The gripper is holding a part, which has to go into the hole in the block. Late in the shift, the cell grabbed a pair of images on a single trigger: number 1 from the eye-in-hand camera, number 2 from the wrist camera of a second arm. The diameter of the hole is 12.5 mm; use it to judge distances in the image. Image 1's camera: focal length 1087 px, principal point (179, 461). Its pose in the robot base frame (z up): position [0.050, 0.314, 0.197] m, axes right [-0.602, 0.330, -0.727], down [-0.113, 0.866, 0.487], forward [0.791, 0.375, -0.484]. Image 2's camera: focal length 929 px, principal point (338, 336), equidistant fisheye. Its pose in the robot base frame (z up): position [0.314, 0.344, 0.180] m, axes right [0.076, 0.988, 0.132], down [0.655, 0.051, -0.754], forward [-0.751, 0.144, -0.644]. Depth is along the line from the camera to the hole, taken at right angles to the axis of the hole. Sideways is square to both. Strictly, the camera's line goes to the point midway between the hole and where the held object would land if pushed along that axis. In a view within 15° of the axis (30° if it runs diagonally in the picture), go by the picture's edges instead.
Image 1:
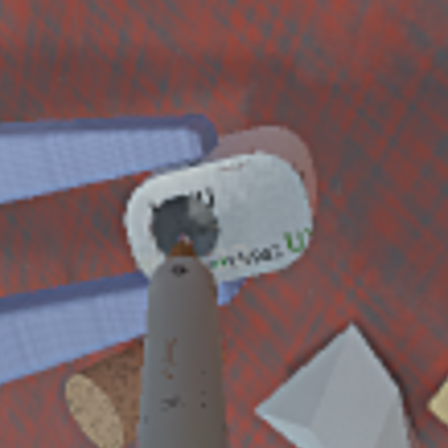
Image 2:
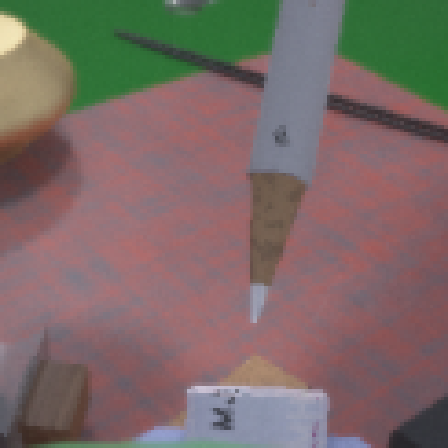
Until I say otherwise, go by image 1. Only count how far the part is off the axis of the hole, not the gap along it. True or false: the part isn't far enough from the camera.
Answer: True
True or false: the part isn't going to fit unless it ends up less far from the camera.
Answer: False
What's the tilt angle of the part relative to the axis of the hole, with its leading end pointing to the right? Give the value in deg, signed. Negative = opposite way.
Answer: -9.4
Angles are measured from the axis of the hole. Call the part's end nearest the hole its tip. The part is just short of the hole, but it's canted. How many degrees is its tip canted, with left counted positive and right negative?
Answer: +9.4°
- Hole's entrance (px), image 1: (184, 229)
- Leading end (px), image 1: (182, 237)
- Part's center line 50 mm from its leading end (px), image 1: (182, 363)
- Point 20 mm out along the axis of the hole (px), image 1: (168, 259)
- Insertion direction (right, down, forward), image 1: [0.14, -0.44, 0.89]
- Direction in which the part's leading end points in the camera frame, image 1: [0.00, -0.52, 0.86]
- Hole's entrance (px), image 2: (256, 392)
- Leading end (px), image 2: (253, 322)
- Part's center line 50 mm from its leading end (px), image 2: (306, 35)
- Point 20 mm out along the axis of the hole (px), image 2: (262, 263)
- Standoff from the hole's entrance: 11 mm
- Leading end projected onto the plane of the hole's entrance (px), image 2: (250, 391)
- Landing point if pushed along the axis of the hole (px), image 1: (191, 222)
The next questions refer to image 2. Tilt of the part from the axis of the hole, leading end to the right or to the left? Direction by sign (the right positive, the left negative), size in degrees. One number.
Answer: -6.9
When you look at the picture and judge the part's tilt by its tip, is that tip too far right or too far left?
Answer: The tip is too far left.
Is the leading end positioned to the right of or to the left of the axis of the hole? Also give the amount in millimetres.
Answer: Left, 1 mm
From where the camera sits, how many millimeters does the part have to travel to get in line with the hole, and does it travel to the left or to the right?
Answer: 1 mm, to the right
